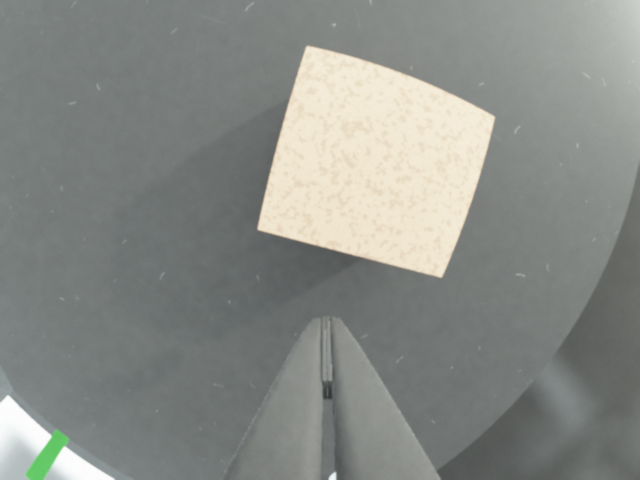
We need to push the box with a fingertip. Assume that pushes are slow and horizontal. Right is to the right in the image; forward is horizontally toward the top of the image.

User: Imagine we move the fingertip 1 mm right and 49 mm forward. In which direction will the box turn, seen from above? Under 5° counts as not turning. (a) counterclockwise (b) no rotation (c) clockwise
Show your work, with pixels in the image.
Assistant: The push goes from (325, 325) to (329, 193).
In the image, it goes mostly up.
The center of mass is at (369, 163). Projected to the push's height, it's at (379, 164).
The push's line passes left of the center of mass.
Pushing up, left of the center of mass, turns it clockwise.
Answer: c

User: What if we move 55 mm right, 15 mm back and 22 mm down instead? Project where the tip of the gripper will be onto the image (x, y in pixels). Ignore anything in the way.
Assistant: (434, 318)

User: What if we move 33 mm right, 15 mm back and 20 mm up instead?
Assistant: (416, 386)

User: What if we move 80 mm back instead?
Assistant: (324, 435)

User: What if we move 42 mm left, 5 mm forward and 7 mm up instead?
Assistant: (211, 321)

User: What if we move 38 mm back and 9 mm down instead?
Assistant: (324, 378)
